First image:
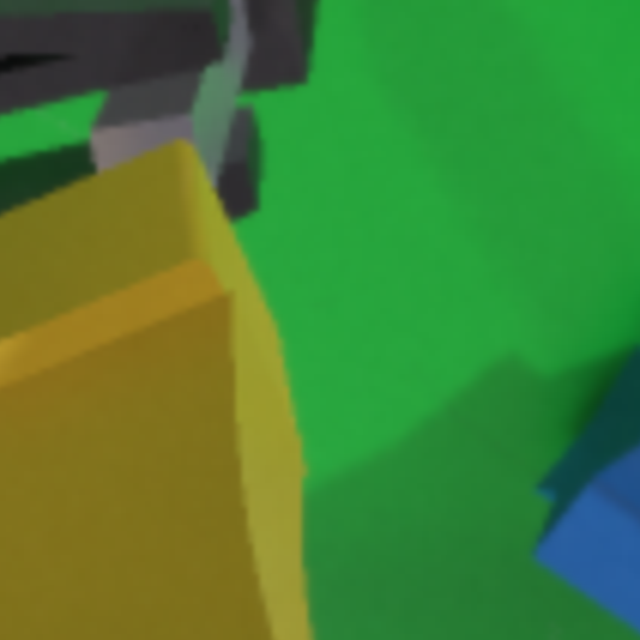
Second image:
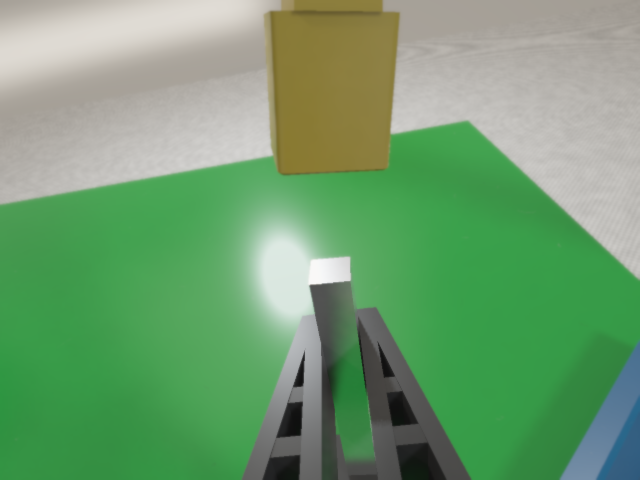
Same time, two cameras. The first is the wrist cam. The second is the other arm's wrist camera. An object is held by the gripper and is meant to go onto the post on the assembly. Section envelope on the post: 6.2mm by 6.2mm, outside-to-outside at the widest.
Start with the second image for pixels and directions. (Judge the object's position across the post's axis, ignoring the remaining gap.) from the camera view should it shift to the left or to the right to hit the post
to the left

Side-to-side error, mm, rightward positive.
1.8 mm

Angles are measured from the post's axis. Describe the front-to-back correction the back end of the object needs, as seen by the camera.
Leaning toward the camera

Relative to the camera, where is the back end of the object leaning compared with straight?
Away from the camera

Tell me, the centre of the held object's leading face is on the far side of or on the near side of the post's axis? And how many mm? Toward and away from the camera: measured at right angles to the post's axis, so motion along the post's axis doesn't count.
0.4 mm to the near side

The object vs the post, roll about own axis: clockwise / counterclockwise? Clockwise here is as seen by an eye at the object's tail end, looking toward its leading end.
Counterclockwise
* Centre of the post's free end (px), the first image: [149, 173]
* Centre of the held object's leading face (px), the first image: [124, 287]
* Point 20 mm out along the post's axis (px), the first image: [117, 265]
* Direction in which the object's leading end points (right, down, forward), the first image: [-0.04, -0.53, 0.85]
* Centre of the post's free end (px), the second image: [329, 270]
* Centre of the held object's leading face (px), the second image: [325, 158]
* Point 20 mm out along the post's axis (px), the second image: [308, 143]
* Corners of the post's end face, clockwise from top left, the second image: [311, 260], [349, 256], [350, 280], [308, 284]
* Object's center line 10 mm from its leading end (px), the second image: [325, 74]
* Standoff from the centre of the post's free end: 17.9 mm
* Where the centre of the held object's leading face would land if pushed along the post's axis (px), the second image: [341, 269]
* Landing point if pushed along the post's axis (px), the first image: [152, 203]

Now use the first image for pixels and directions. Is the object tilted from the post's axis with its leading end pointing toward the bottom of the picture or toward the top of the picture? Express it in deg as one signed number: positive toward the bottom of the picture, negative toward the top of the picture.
-7.1

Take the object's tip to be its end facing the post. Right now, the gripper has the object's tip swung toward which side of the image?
Left

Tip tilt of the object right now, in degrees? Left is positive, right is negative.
+7.0°
